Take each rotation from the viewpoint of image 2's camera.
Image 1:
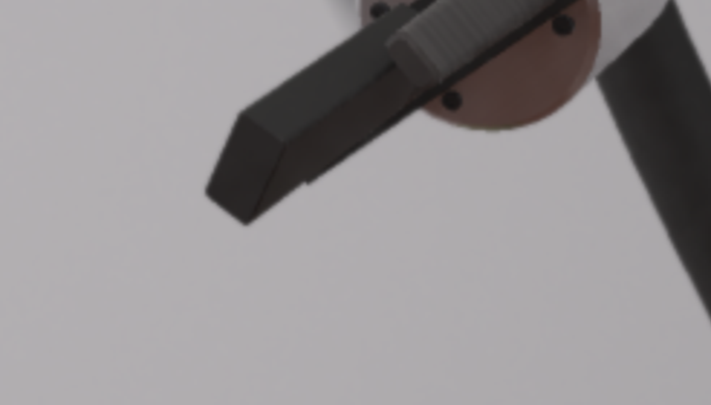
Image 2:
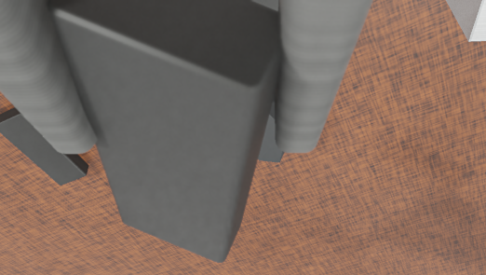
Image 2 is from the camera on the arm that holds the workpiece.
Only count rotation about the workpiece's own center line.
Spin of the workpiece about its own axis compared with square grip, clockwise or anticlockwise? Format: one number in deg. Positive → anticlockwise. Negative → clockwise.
-22
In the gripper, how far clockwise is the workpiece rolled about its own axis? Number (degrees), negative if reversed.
22
